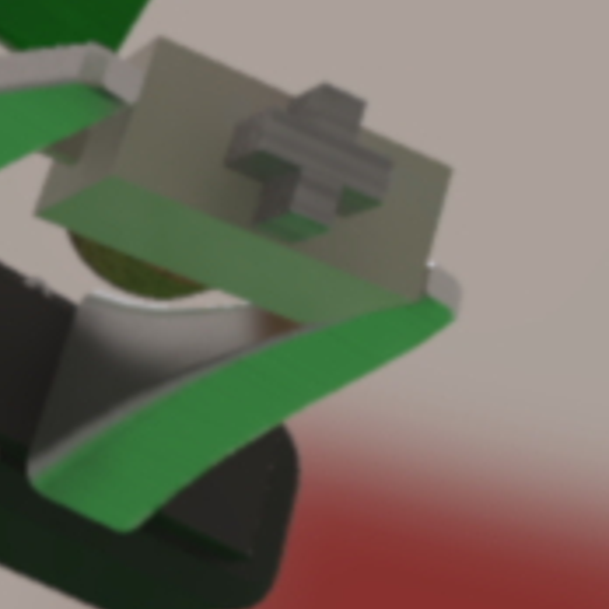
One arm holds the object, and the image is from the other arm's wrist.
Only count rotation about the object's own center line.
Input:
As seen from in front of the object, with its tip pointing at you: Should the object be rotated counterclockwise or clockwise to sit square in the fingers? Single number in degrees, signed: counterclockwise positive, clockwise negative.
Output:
-5
